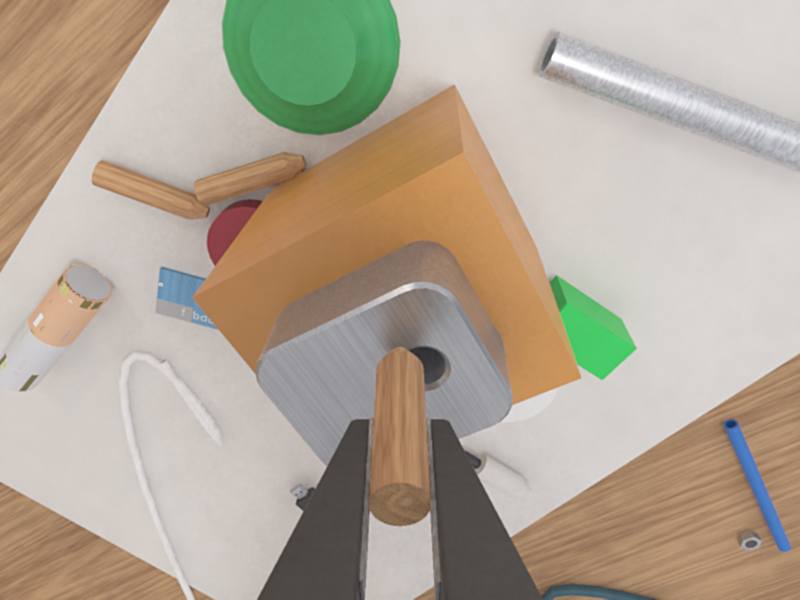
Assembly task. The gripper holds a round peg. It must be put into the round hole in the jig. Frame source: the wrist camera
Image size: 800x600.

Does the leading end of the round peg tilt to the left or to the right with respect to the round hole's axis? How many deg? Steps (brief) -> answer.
Leading end at (399, 354)
30 mm back along its center line: (399, 443)
If it were straight, that would be at (391, 442)
The difference has a component of 8.7 px to the right
At about 5.17 px/mm, that's 8.7 / 5.17 = 1.7 mm
Its rear end leans asin(1.7 / 30) = 3° that way, so its leading end points to the left
Final answer: left, 3°

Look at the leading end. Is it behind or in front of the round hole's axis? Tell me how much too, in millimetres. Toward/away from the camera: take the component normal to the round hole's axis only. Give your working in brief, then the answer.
Leading end at (399, 354), round hole at (422, 368)
Gap along the axis ≈ 0.3 mm
Pushed straight in, it lands at (400, 353)
Its miss has a component of 13.3 px toward the viewer
Scale that way ≈ 3.44 px/mm
Offset = 13.3 / 3.44 = 3.9 mm
Final answer: in front, 3.9 mm

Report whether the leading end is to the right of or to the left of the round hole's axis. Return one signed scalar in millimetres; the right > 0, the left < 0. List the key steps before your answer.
Leading end at (399, 354), round hole at (422, 368)
Gap along the axis ≈ 0.3 mm
Pushed straight in, it lands at (400, 353)
Its miss has a component of 23.7 px to the left
Scale that way ≈ 4.19 px/mm
Offset = 23.7 / 4.19 = 5.7 mm
Final answer: -5.7

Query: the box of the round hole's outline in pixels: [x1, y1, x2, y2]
[399, 349, 445, 387]

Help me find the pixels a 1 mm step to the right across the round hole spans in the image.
4.2

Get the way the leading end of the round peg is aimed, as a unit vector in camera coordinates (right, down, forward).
[0.00, -0.49, 0.87]

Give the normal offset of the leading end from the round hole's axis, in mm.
6.8 mm
